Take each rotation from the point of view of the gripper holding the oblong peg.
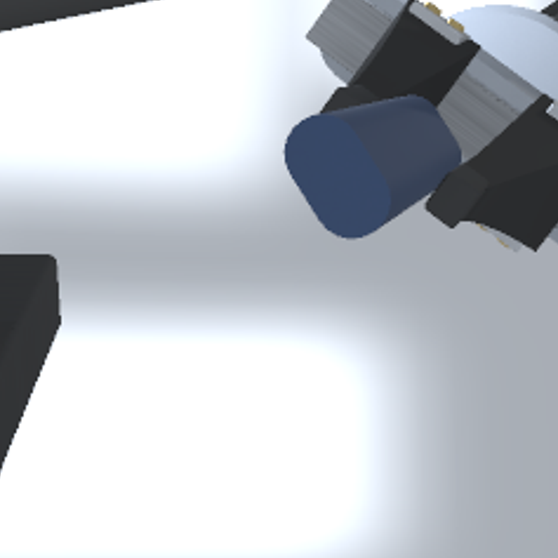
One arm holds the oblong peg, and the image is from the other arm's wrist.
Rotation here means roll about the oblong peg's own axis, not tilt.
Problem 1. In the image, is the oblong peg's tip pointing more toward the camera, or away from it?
Toward
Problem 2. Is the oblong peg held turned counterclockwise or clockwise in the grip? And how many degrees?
20.5° counterclockwise
